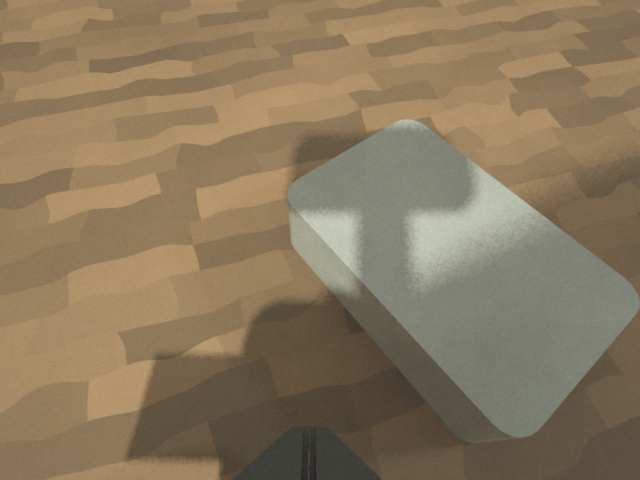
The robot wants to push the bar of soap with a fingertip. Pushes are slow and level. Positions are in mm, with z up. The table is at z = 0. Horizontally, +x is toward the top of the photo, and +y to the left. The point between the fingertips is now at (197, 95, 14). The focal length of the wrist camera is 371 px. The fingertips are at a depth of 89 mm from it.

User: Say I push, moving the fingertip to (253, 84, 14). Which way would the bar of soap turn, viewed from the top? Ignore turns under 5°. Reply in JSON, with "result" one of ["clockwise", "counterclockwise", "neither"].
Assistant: {"result": "clockwise"}

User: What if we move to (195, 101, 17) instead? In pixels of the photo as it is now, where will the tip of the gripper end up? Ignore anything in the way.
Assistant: (282, 450)
